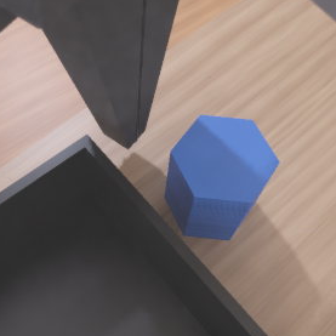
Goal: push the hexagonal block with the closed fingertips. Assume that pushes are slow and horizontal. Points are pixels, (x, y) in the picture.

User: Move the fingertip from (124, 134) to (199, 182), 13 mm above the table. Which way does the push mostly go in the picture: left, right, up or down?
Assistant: right

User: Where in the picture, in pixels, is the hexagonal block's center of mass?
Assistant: (215, 181)

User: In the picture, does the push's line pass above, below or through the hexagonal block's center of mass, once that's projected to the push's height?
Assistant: Through it

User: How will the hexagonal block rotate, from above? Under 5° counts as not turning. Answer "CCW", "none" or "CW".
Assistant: none
